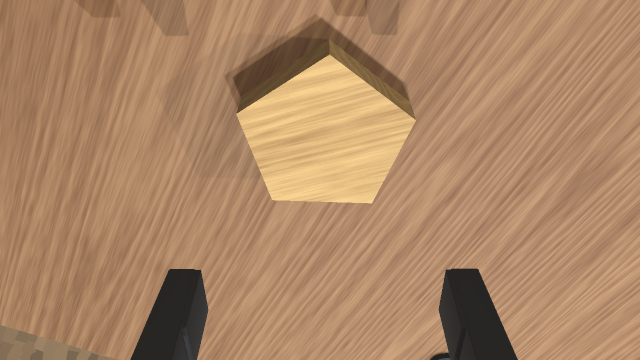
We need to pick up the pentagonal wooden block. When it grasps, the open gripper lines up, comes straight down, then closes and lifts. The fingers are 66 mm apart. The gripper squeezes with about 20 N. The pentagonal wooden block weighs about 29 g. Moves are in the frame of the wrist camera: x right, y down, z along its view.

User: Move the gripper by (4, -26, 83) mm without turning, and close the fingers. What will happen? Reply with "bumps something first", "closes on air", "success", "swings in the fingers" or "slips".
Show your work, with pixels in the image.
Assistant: Open fingertips: (256, 190) and (406, 190)
Their height above the table: 8 mm
Way in: clear.
The fingers overlap it by 8 mm from their tips.
Width at the pads: 46 mm
Once gripped, the pads press on it about 20° from head-on.
Weight: about 29 g
Center of mass: (325, 132), 27 mm horizontally from the middle of where it's gripped
The pads can hold that.
Answer: success
